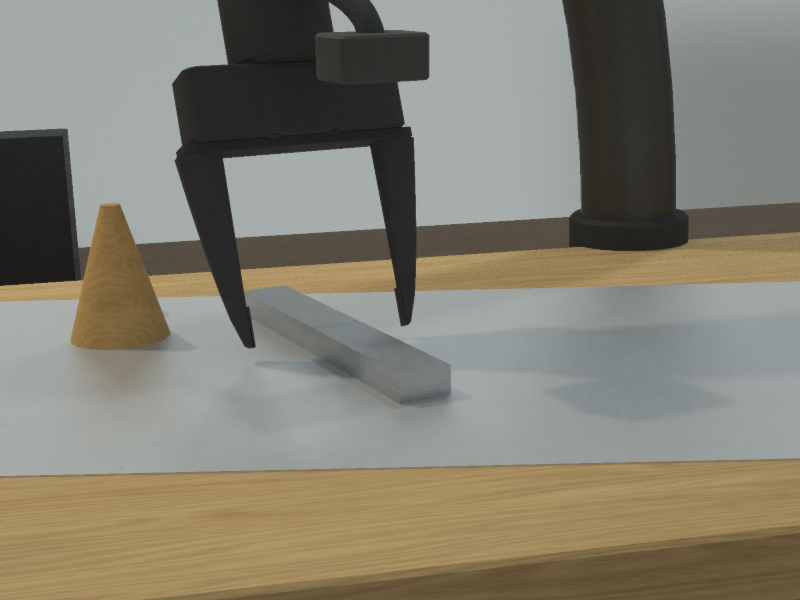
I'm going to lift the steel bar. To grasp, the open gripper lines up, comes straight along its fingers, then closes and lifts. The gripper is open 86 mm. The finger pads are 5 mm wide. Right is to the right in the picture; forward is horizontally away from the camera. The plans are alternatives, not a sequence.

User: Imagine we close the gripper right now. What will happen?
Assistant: It's held firmly, and lifts cleanly.

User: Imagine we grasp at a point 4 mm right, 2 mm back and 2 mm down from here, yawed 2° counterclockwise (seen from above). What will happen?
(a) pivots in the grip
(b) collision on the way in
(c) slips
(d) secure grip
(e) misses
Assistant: d

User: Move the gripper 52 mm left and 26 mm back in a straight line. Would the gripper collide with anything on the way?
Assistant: Yes

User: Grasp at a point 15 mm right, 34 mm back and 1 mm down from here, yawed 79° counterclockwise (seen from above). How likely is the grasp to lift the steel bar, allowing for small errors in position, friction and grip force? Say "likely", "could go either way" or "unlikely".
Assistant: unlikely

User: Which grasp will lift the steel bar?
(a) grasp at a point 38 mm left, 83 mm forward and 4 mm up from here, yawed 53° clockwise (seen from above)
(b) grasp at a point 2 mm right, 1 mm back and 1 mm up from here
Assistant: (b)
